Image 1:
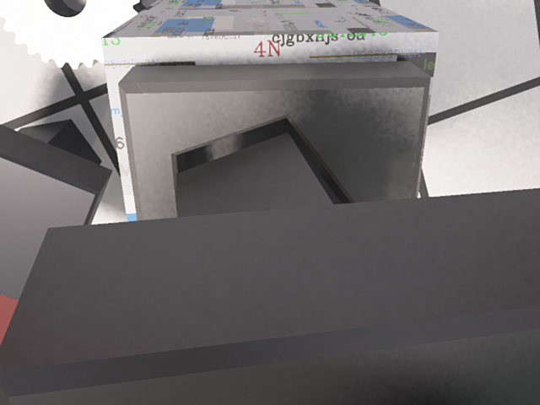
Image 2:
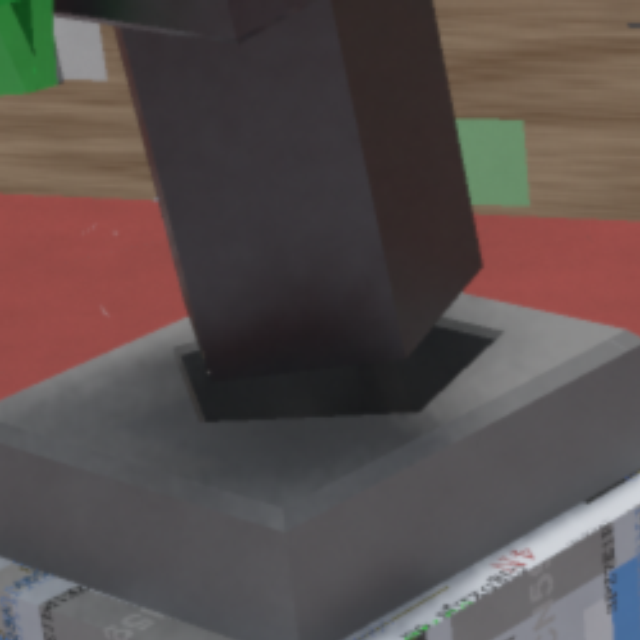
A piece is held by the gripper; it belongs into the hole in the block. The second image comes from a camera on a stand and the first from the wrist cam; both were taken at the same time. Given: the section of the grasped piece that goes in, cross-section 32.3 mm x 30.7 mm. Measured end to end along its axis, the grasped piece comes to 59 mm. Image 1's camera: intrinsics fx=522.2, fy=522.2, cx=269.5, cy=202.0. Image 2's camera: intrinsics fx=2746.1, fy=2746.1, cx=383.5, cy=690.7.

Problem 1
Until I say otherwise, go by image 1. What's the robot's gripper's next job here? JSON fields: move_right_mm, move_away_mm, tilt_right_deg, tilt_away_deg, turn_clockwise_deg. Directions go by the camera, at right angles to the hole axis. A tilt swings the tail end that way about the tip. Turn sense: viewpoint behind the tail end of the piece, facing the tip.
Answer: {"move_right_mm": 0.1, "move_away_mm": 0.3, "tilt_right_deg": -7, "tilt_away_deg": -1, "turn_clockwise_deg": -1}

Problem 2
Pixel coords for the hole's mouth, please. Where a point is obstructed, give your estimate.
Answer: (257, 206)

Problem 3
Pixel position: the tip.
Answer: (257, 219)

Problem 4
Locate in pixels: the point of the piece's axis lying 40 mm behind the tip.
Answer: (312, 387)

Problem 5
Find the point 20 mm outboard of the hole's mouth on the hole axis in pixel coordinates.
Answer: (260, 264)

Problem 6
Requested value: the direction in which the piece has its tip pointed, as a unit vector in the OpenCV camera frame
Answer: [-0.18, -0.44, 0.88]

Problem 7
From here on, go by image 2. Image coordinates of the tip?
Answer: (325, 308)

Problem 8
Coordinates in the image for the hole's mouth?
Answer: (329, 360)

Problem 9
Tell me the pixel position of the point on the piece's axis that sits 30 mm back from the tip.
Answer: (263, 33)

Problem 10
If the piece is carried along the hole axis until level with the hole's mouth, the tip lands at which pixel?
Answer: (331, 360)

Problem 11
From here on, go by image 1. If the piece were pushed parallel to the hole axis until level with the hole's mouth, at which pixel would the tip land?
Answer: (257, 205)

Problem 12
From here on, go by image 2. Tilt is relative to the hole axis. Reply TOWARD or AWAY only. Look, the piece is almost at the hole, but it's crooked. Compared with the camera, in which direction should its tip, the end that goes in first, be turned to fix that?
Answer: TOWARD
